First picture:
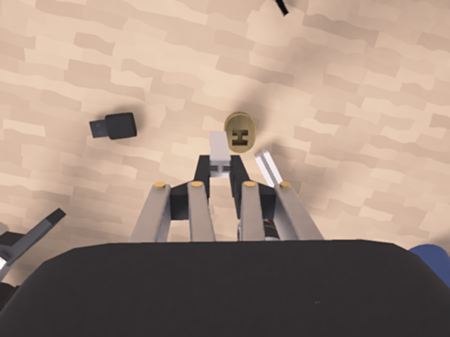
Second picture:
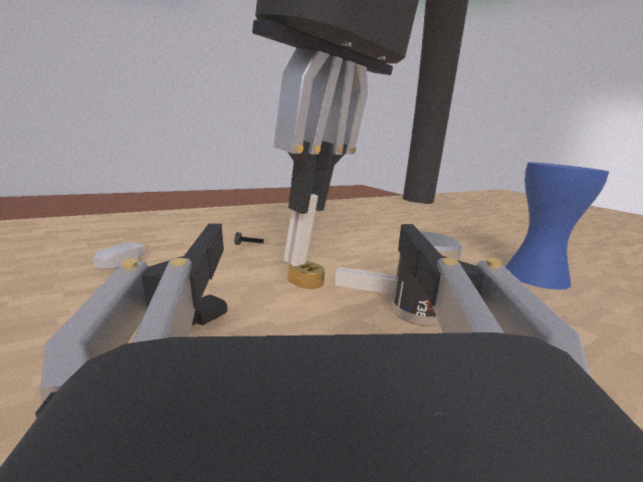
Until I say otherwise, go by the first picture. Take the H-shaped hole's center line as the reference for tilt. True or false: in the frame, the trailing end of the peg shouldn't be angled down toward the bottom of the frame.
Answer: True

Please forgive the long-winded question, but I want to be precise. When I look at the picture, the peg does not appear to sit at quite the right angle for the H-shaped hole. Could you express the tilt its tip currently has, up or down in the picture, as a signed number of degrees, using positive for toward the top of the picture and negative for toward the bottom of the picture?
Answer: +7°

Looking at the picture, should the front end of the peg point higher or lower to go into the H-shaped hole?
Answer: lower

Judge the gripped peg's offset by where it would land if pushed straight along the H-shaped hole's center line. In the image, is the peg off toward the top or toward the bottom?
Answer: Top

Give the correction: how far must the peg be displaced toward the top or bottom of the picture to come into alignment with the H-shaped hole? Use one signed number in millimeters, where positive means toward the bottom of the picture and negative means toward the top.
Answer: +1.2 mm

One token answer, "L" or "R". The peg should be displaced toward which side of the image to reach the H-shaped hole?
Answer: R

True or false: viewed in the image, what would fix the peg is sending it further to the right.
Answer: True
